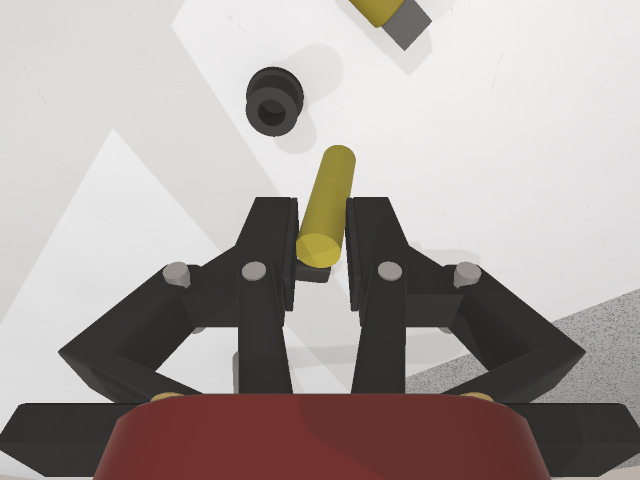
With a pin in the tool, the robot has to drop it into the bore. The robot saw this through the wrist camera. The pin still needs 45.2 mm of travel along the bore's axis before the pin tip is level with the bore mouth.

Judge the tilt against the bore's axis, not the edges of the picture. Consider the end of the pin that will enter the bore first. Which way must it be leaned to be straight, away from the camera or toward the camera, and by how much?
Toward the camera, 3°
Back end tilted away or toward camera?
toward
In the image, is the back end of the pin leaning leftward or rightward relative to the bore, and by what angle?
Leftward, 9°
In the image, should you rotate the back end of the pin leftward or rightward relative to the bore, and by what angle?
Rightward, 9°
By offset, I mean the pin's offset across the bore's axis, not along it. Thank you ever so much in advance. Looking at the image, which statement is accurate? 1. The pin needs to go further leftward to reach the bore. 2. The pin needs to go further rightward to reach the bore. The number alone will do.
1
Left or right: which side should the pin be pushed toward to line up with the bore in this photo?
left
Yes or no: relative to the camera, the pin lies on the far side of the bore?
No
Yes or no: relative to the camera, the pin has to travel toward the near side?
No
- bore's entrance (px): [271, 113]
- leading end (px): [339, 160]
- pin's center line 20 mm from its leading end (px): [331, 192]
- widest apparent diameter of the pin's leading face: 33 px
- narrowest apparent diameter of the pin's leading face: 30 px
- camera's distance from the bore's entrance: 16.6 cm
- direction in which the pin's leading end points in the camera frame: [0.15, -0.65, 0.75]
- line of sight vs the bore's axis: 27°
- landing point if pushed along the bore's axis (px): [336, 102]
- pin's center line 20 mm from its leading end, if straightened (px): [341, 196]
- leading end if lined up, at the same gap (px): [257, 171]
